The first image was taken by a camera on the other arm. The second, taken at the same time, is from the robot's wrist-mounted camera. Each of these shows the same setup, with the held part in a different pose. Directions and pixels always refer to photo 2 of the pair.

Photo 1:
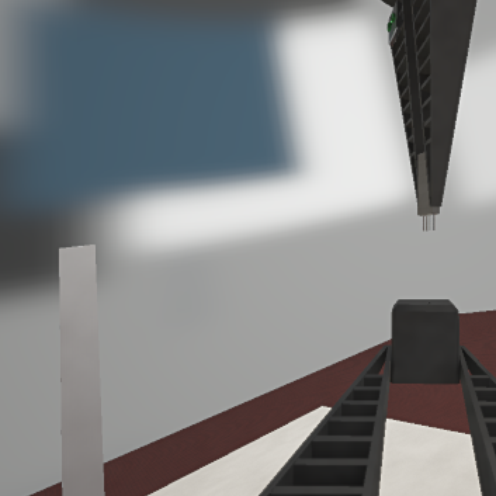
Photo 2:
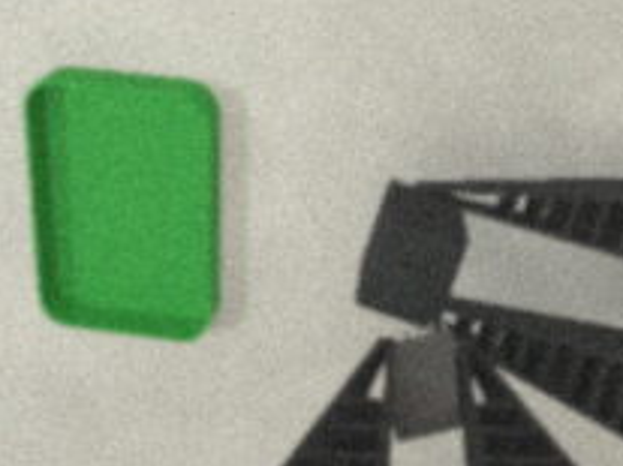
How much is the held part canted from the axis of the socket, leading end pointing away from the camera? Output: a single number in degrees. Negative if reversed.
0.0
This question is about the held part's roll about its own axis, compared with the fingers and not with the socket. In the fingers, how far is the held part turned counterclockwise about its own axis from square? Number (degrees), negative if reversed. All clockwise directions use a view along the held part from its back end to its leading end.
15.5
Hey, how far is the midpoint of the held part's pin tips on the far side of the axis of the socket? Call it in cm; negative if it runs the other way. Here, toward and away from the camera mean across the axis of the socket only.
0.0
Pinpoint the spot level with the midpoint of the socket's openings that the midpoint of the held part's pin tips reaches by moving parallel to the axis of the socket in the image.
(422, 271)

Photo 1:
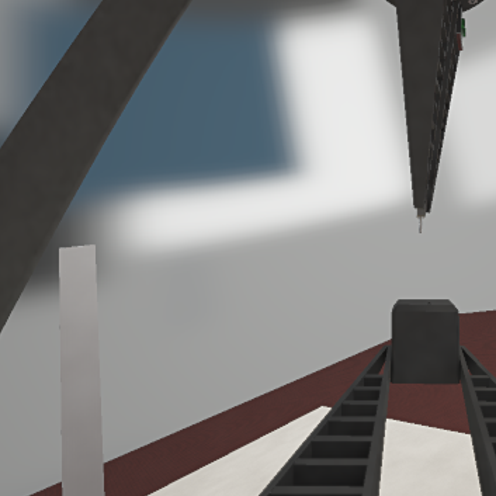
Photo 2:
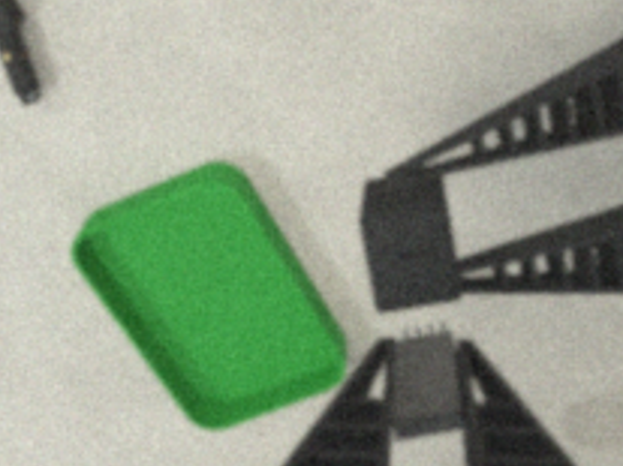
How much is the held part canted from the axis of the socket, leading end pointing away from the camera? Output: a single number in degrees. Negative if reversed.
2.5
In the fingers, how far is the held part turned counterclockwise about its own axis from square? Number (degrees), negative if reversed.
12.5
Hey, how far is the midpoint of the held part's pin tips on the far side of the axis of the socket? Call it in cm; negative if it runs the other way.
0.4
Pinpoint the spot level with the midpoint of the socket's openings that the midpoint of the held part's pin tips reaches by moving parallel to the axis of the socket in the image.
(421, 267)

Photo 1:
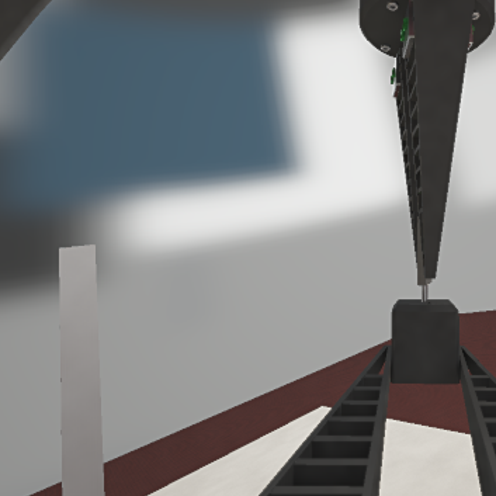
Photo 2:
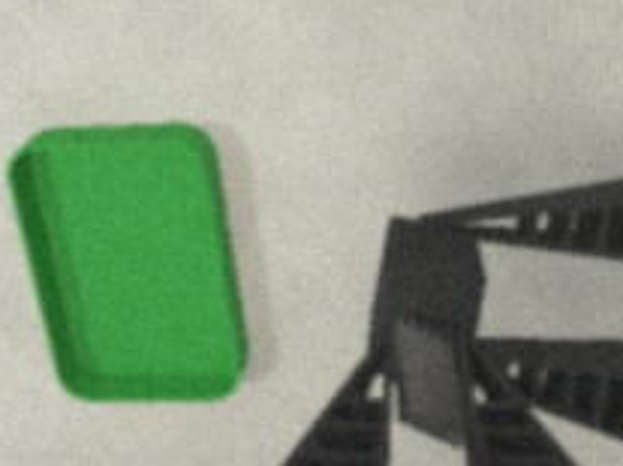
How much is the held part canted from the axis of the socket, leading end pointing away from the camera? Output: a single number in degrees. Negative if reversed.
-0.8
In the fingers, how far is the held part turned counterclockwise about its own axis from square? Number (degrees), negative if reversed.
-25.3
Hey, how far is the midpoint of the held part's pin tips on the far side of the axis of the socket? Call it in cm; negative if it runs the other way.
0.1
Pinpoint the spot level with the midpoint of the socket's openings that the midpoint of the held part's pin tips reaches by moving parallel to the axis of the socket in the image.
(418, 325)

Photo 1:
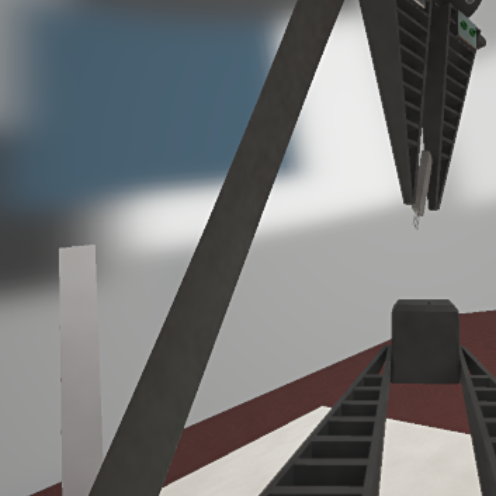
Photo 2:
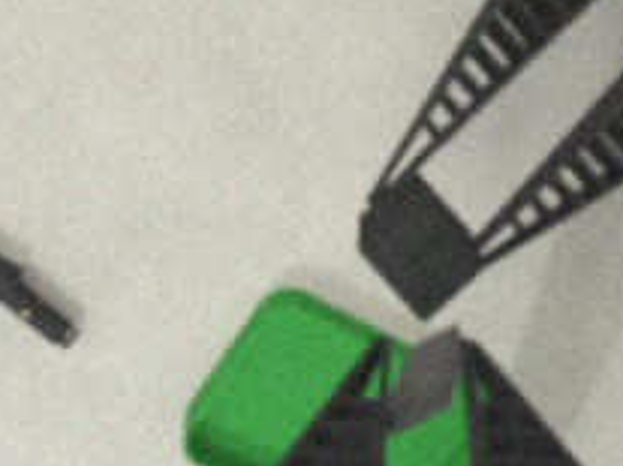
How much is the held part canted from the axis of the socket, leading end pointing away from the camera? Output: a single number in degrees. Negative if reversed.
4.5
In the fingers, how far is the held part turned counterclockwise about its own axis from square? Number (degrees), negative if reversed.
32.0
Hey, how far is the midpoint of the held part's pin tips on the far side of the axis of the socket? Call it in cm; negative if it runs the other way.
0.7
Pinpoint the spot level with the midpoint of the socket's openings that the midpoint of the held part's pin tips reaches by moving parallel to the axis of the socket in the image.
(427, 278)

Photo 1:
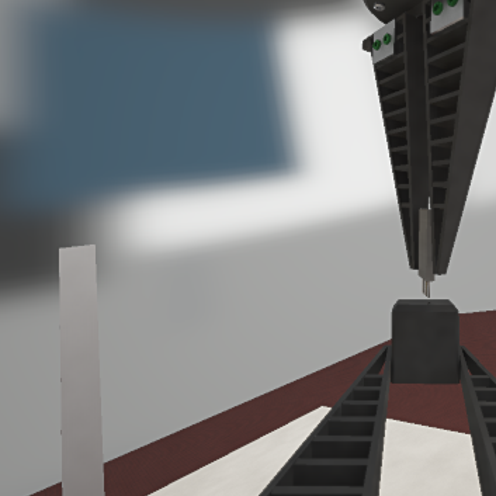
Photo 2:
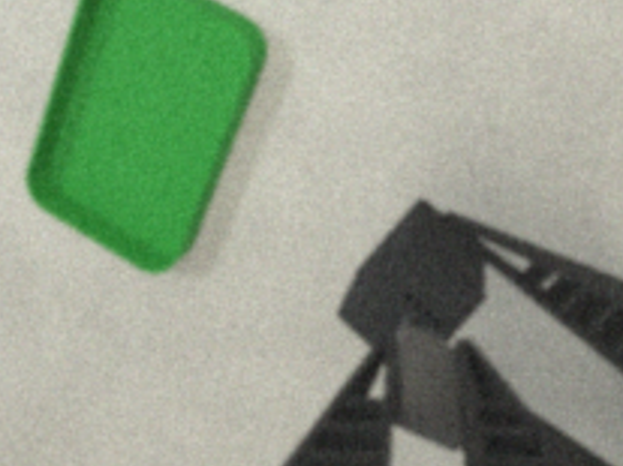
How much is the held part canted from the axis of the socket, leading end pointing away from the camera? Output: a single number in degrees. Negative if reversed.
-3.1
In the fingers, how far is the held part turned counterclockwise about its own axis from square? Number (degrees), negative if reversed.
-23.9
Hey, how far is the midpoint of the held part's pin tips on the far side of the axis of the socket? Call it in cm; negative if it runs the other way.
0.2
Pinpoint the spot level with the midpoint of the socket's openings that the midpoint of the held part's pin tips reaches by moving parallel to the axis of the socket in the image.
(424, 319)

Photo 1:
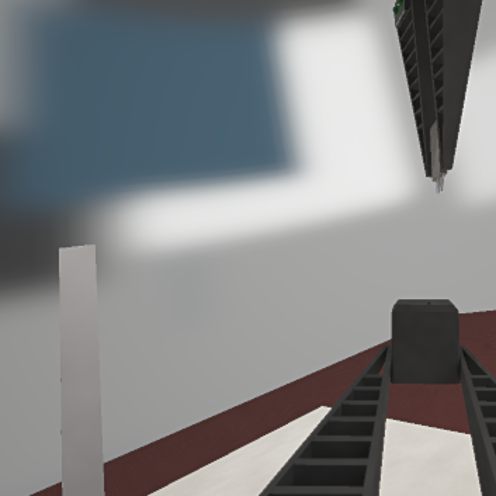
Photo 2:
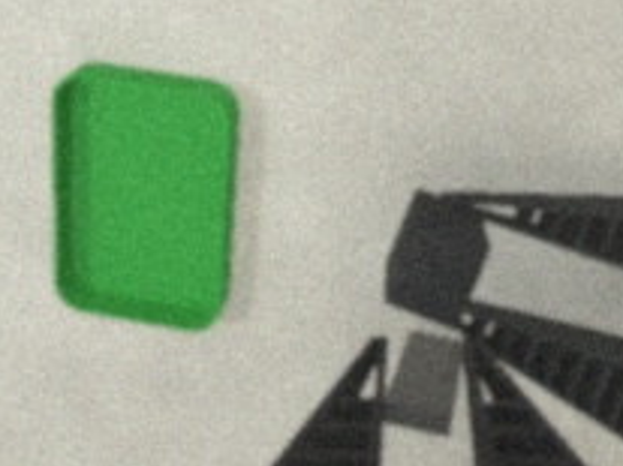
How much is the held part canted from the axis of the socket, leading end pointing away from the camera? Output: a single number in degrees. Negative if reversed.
2.6
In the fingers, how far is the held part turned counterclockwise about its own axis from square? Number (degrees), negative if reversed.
-5.7
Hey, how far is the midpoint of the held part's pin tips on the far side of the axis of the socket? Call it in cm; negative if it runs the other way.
-0.8
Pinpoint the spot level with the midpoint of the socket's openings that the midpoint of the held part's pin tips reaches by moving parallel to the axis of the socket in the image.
(433, 246)
